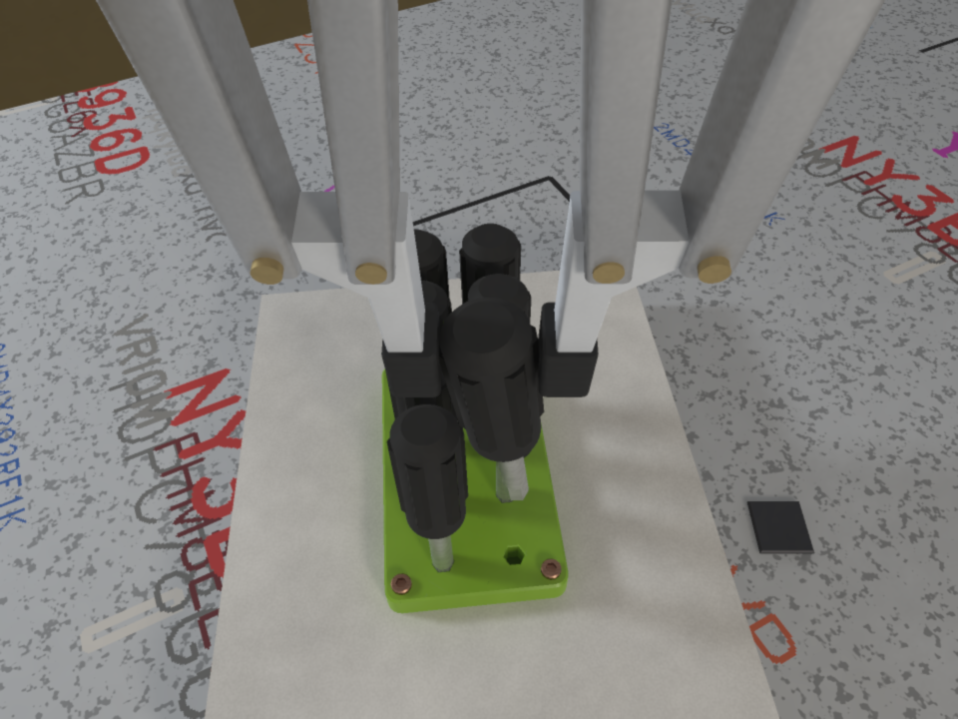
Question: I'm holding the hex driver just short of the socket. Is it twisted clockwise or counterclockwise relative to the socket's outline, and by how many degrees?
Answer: Clockwise, 6 degrees.
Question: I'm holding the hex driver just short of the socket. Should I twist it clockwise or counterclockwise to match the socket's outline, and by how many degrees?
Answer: Counterclockwise, 6 degrees.
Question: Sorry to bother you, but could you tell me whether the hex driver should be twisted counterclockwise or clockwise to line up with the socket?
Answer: Counterclockwise
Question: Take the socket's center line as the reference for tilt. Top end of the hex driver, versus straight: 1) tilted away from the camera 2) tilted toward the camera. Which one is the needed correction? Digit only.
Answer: 1
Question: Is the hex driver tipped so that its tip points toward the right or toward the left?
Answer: Its tip points toward the right.
